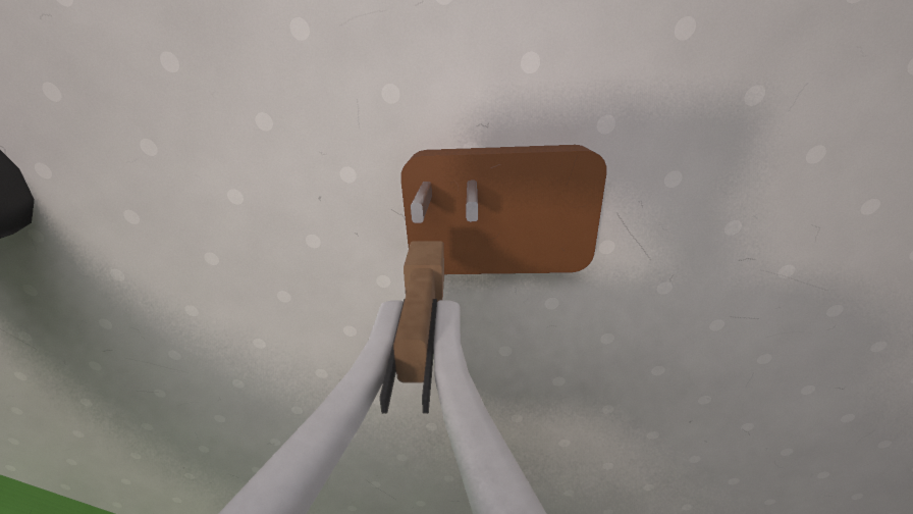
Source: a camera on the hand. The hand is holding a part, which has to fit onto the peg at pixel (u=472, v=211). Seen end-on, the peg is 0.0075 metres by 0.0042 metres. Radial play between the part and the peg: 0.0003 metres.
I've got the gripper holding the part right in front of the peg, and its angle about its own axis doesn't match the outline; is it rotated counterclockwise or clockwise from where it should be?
It's rotated 2° clockwise from where it should be.

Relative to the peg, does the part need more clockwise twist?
No.

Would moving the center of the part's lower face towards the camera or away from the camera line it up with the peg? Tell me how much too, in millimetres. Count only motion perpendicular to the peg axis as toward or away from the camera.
Towards, 19.3 mm

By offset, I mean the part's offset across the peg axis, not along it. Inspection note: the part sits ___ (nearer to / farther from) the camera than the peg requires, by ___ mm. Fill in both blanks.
Farther from, 19.3 mm

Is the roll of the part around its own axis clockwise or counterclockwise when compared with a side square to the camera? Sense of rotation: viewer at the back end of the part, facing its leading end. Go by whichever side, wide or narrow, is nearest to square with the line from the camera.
Counterclockwise
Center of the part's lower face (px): (427, 259)
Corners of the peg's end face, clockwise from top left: (465, 201), (477, 201), (478, 221), (466, 221)
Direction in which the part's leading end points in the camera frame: [0.00, -0.44, 0.90]
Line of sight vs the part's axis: 27 degrees
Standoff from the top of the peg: 5.1 mm
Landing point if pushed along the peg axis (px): (429, 253)
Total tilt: 2 degrees
